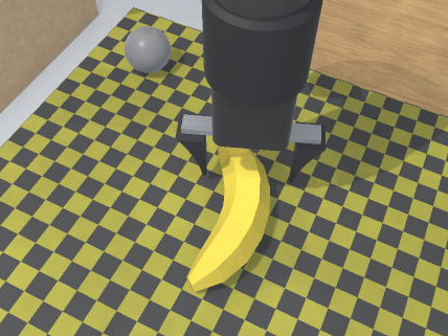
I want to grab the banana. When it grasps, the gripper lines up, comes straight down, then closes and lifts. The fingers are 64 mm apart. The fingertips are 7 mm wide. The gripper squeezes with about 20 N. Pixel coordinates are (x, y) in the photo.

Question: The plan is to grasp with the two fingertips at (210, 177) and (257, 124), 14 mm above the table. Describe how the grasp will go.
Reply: It slips out of the fingers as they lift.
